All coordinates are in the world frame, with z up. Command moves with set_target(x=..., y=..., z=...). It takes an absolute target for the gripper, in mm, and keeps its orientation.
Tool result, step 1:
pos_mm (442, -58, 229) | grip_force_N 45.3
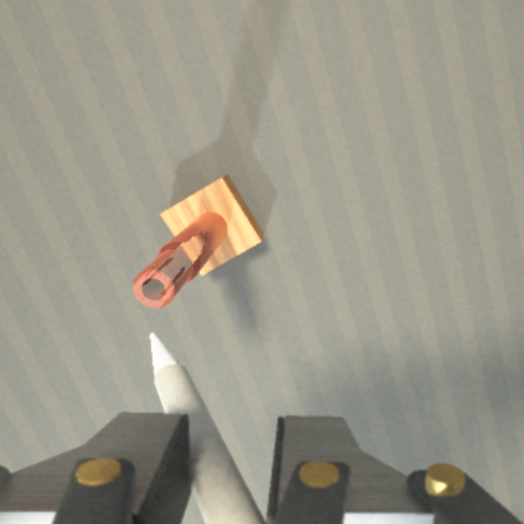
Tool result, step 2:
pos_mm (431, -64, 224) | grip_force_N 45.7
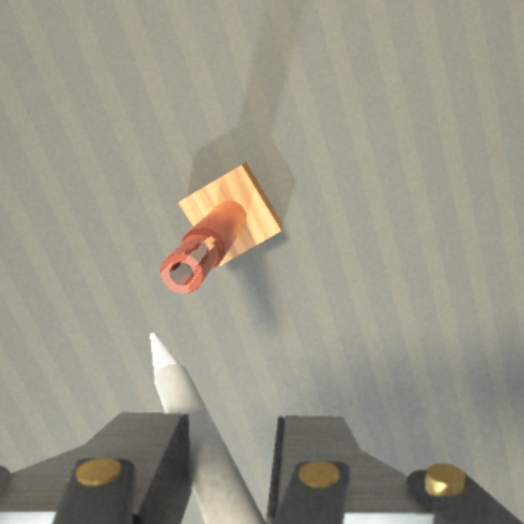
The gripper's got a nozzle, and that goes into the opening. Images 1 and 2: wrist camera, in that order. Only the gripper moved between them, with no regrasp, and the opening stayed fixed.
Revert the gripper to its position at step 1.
set_target(x=442, y=-58, z=229)
